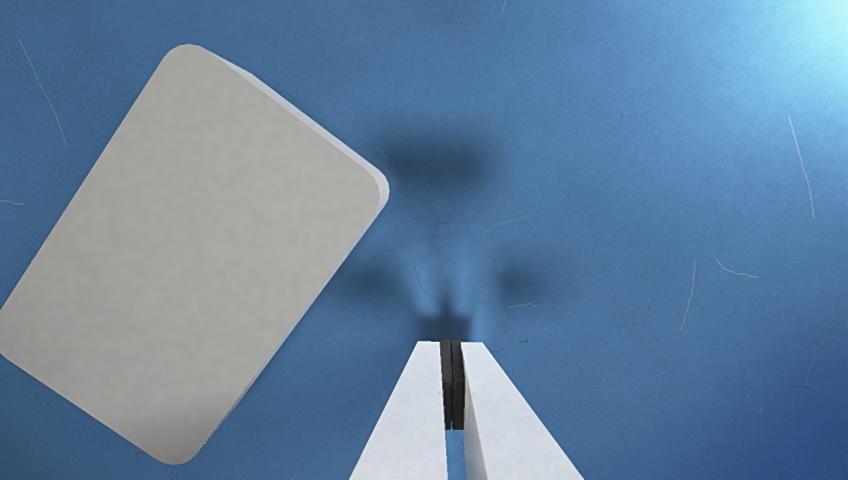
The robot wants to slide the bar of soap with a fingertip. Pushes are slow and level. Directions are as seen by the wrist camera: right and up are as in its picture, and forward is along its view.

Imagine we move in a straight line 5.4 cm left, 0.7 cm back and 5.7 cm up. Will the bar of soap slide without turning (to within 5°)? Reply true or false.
false
